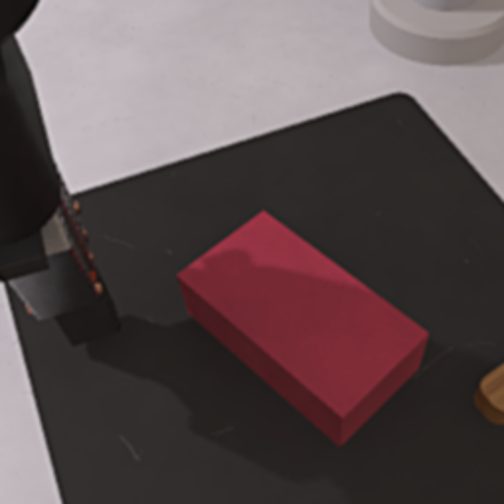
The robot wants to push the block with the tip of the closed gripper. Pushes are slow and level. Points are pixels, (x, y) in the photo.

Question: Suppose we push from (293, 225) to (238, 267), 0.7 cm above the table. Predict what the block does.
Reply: It slides, and turns counterclockwise by about 25° (seen from above).

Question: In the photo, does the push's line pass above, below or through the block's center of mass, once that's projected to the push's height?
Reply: Above it

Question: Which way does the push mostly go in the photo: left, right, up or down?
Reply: left
